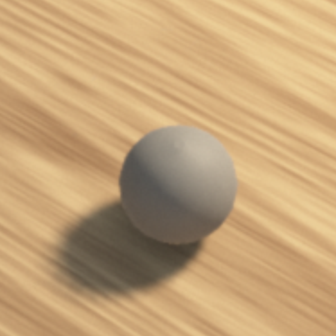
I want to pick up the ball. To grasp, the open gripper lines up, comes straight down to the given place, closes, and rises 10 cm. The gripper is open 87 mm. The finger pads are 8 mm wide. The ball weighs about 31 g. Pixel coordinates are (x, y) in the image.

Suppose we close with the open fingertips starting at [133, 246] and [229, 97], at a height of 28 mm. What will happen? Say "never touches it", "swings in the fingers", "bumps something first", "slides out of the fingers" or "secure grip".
secure grip
